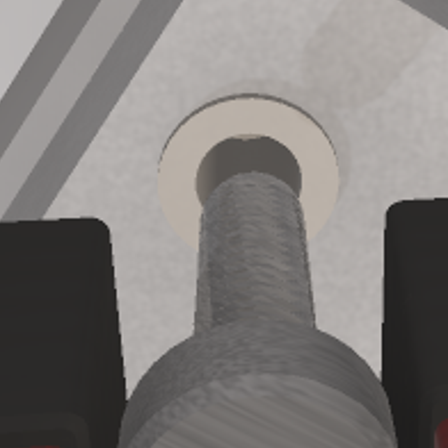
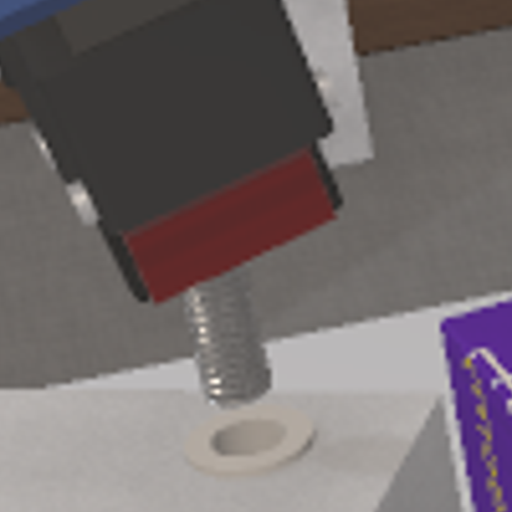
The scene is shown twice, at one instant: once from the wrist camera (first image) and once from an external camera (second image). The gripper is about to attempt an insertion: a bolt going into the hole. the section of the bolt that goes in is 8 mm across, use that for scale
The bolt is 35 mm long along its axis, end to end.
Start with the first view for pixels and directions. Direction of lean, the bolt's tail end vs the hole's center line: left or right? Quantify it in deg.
left, 0.3°

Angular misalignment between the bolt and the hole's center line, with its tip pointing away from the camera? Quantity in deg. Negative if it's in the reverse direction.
-0.1
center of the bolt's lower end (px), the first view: (252, 217)
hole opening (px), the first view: (249, 182)
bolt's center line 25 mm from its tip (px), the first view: (257, 400)
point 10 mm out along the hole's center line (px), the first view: (250, 237)
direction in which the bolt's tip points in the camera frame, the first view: [-0.12, -0.29, 0.95]
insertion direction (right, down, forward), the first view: [-0.13, -0.29, 0.95]
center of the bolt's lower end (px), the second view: (238, 390)
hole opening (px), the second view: (248, 437)
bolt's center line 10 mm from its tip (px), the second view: (222, 314)
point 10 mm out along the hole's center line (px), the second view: (233, 362)
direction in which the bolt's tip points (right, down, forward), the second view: [0.07, 0.86, 0.51]
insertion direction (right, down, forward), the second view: [0.07, 0.86, 0.51]
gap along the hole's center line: 6.4 mm
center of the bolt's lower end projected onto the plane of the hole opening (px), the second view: (248, 438)
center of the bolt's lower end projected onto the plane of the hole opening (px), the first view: (251, 183)
